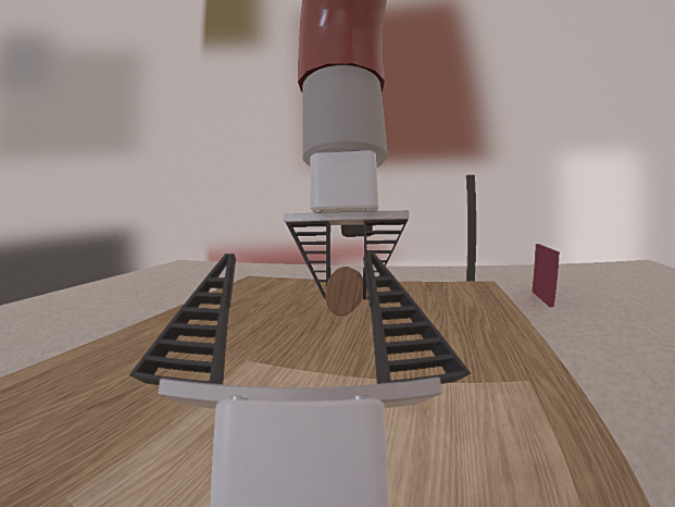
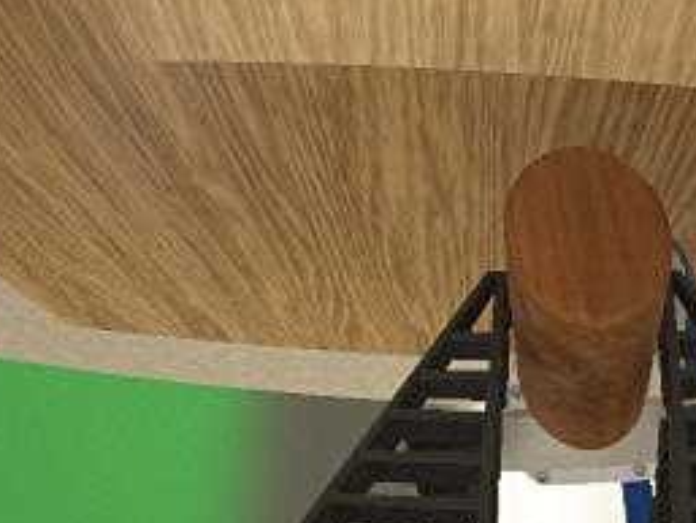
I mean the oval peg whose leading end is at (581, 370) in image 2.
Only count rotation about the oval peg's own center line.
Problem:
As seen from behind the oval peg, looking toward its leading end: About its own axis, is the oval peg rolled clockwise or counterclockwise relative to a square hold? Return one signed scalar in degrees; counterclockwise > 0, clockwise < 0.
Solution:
+9
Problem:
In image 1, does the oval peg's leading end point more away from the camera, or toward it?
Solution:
toward
